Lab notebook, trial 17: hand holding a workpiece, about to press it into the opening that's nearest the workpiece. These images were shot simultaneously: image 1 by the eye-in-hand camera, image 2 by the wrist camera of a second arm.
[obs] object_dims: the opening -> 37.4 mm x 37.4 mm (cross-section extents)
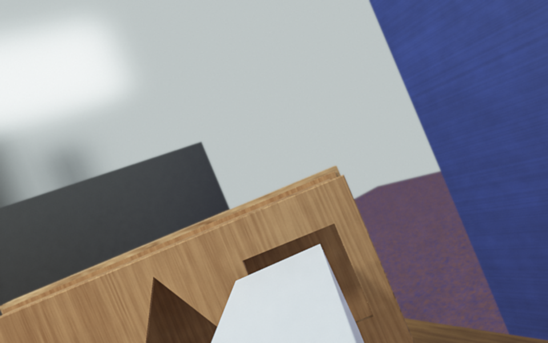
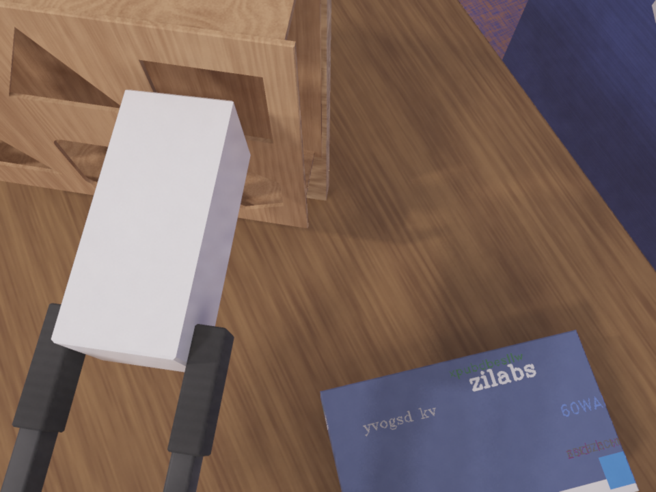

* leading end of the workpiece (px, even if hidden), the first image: (296, 303)
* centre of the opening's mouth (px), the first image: (307, 288)
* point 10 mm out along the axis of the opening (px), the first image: (307, 297)
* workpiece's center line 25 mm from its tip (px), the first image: (298, 336)
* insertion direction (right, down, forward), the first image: [0.07, -0.03, 1.00]
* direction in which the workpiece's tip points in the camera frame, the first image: [0.04, -0.05, 1.00]
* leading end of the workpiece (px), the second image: (193, 123)
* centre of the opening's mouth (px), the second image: (211, 105)
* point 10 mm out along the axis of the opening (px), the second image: (204, 131)
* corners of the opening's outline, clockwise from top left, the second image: (138, 59), (262, 77), (273, 143), (170, 128)
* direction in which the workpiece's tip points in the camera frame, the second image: [0.14, -0.94, 0.32]
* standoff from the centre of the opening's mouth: 7 mm
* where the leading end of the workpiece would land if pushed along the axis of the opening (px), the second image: (198, 106)
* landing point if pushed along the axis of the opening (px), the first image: (296, 297)

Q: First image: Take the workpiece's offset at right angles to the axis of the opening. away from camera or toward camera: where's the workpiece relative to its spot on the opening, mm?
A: away from camera, 3 mm

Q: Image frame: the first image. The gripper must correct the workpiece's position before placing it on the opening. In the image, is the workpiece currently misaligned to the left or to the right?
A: To the left

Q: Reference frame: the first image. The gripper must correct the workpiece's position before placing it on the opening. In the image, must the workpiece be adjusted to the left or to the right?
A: To the right

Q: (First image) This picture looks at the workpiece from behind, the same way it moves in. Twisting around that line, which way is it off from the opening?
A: Counterclockwise.

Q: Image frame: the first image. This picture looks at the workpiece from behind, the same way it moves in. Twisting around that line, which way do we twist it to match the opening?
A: Clockwise.

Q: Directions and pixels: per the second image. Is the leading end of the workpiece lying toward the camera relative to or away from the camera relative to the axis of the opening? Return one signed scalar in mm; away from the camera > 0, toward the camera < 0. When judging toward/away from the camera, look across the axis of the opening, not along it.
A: 3

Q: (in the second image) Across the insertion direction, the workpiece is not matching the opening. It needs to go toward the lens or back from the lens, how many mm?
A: Toward the lens, 3 mm.
